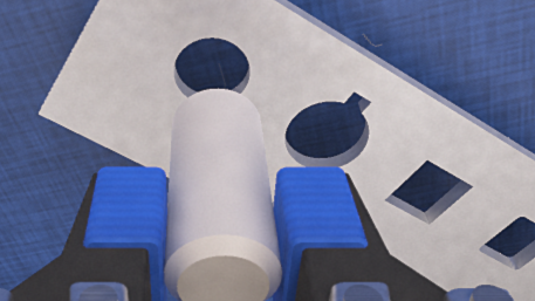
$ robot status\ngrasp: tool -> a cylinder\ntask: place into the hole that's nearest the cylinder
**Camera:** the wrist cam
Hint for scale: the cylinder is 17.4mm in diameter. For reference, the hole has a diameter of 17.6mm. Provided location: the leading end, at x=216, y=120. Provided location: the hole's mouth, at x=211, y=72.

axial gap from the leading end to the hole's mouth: 22.7 mm
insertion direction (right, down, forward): [0.04, -0.59, 0.81]
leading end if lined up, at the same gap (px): x=210, y=127
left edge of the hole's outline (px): x=173, y=72
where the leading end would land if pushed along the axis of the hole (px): x=216, y=66
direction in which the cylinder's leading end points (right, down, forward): [0.01, -0.61, 0.79]
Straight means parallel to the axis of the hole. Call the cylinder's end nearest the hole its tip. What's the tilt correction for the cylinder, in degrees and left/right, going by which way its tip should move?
1.8° right
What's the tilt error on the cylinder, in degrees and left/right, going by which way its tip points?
1.8° left
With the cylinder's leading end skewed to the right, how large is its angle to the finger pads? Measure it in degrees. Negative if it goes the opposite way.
+0.3
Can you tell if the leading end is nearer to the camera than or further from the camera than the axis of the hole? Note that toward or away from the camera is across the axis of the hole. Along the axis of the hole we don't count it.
nearer
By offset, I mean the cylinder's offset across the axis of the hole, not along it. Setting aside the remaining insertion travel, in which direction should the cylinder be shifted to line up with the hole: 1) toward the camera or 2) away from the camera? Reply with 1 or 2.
2
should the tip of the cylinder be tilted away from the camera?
yes
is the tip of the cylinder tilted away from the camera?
no
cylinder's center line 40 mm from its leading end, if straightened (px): x=214, y=271
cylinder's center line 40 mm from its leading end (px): x=222, y=277
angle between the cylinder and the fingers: 2.0 degrees
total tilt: 2.5 degrees
